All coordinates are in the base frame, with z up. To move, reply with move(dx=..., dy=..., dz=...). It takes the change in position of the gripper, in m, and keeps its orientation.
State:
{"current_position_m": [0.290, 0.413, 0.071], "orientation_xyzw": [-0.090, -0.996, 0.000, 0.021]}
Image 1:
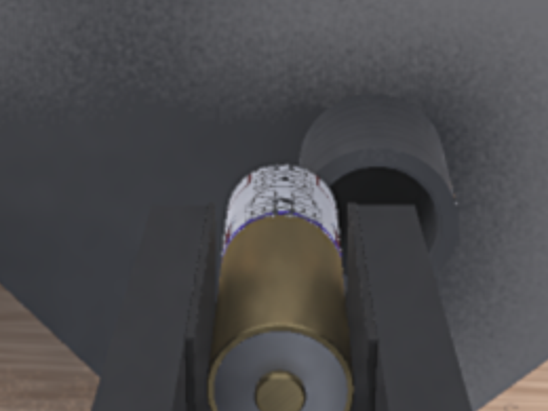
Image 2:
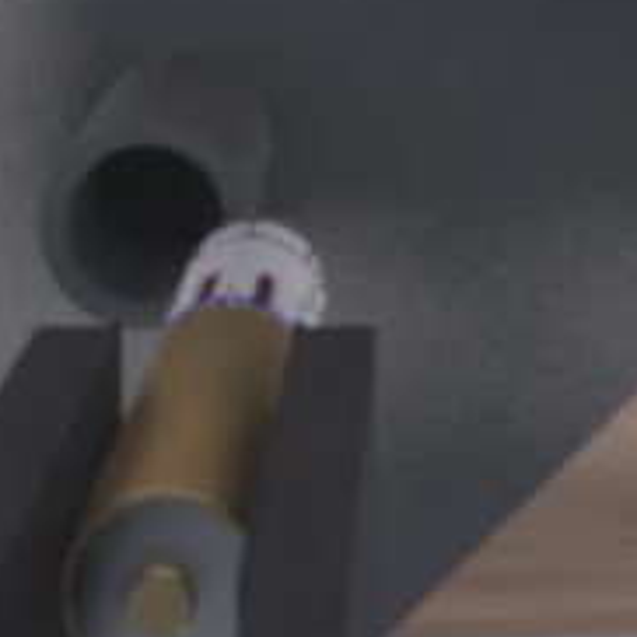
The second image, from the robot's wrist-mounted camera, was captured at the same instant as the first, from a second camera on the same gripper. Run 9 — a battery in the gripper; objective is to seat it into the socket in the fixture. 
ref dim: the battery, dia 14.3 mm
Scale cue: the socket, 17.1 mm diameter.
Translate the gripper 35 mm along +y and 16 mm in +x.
move(dx=0.016, dy=0.035, dz=0.000)

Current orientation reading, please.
[-0.090, -0.996, 0.000, 0.021]
